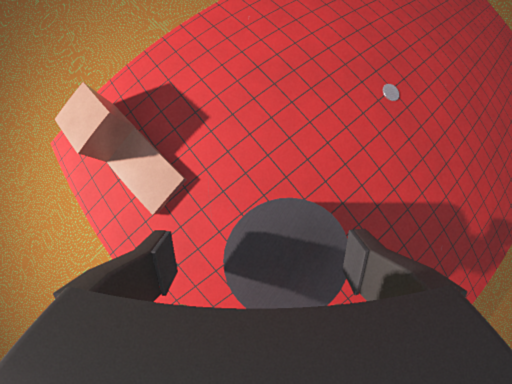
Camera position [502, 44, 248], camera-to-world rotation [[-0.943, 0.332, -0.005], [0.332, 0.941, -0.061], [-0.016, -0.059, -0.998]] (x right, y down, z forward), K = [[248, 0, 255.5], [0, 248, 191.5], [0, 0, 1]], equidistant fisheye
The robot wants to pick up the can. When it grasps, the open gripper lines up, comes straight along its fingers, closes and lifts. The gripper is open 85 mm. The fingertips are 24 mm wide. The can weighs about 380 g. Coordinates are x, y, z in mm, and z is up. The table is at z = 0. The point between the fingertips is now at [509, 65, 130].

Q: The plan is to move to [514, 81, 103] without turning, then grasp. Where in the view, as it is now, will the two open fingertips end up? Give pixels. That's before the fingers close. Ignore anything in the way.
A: [190, 271] and [330, 270]

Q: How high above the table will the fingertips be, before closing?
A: 103 mm

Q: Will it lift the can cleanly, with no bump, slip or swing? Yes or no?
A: No

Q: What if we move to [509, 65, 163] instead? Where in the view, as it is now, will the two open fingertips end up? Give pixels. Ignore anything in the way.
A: [146, 266] and [373, 265]

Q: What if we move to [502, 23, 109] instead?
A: [174, 173] and [321, 172]

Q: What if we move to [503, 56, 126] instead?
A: [181, 231] and [347, 229]

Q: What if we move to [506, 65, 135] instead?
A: [175, 252] and [353, 250]
